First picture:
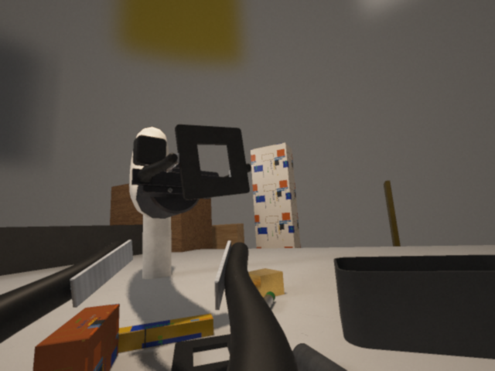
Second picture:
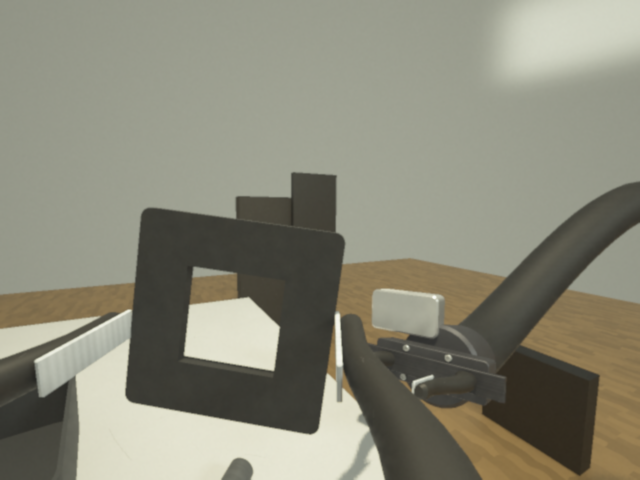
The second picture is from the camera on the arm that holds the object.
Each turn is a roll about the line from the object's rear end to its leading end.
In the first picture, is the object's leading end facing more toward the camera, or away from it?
Toward
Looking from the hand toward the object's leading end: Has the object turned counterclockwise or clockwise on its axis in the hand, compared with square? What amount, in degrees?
Clockwise, 8.0°
